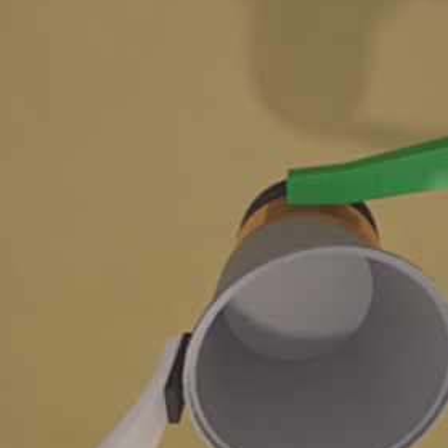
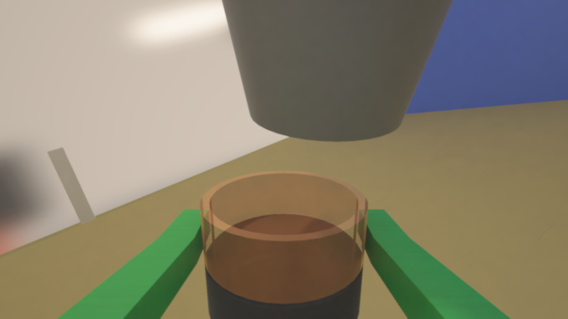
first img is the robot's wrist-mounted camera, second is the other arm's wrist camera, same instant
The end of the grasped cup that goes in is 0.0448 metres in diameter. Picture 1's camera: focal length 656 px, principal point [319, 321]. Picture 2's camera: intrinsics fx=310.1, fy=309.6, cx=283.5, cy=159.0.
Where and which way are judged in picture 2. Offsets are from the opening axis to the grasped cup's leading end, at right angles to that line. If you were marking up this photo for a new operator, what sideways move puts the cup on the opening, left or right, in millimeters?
Left, 12.0 mm
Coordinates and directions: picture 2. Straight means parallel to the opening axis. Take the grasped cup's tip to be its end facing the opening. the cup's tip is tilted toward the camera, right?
no
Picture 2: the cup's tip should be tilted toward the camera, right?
yes
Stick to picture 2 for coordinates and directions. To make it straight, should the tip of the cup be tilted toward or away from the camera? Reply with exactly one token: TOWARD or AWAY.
TOWARD
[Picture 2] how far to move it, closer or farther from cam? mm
closer, 2.8 mm
